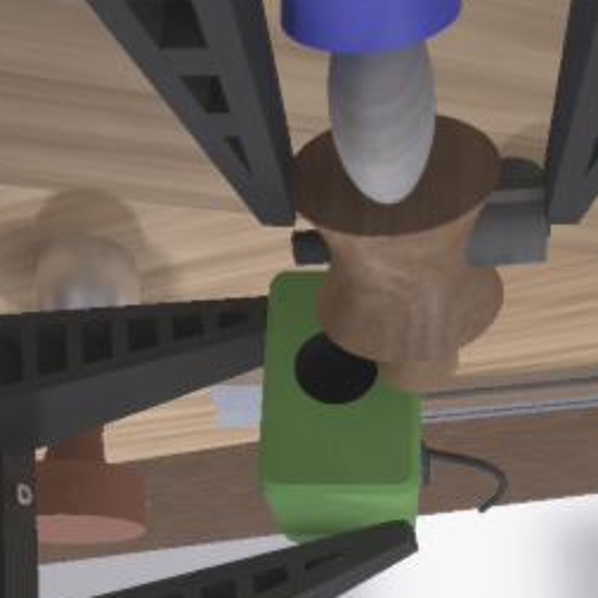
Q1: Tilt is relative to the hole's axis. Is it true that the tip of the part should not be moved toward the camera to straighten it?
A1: Yes
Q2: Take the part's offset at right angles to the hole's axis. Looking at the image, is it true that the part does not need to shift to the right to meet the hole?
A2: Yes
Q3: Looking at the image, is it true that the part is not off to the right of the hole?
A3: No
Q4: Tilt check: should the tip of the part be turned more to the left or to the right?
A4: left
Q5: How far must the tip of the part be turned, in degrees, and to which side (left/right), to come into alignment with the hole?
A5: 6 degrees, left
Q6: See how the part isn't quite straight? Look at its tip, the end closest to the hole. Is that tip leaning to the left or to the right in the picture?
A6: Right
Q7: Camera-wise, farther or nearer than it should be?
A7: Nearer
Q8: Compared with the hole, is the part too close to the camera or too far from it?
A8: Too close
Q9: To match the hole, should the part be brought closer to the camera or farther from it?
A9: Farther
